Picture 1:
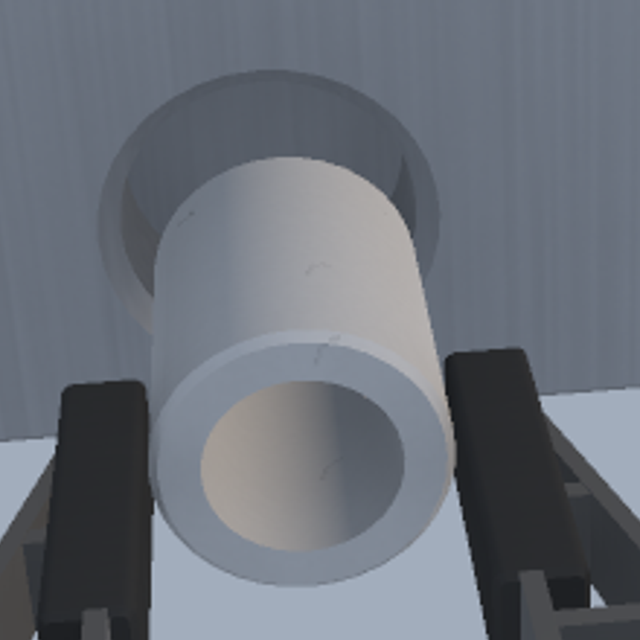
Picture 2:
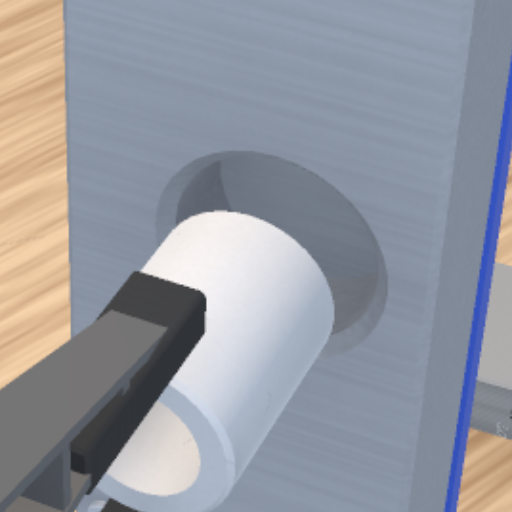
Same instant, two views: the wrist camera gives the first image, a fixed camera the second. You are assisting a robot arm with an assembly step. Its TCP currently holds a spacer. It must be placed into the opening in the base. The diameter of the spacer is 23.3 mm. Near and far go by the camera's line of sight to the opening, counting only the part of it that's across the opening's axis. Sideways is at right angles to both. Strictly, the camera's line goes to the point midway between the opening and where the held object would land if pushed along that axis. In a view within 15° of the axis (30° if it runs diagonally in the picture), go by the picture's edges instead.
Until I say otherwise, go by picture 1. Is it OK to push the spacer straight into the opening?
Yes. It's lined up and straight, so slide it straight in.
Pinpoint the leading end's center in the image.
(285, 274)
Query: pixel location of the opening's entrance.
(269, 227)
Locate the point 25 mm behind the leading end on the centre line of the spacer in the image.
(300, 432)
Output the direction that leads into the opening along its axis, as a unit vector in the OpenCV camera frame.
[-0.07, -0.42, 0.90]
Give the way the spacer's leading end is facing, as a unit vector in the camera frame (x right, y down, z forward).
[-0.08, -0.42, 0.90]
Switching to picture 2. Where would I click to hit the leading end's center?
(245, 291)
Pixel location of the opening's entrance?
(268, 258)
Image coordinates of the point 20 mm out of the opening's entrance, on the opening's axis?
(202, 353)
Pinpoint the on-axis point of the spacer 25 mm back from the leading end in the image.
(156, 416)
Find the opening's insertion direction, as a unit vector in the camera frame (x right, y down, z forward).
[0.44, -0.58, 0.68]
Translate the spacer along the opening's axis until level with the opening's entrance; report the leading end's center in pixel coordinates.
(272, 252)
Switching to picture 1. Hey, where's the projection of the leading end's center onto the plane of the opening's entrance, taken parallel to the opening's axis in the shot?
(281, 230)
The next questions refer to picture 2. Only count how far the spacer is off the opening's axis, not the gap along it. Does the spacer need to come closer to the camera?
No.
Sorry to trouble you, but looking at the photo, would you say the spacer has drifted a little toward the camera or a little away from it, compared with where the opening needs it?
toward
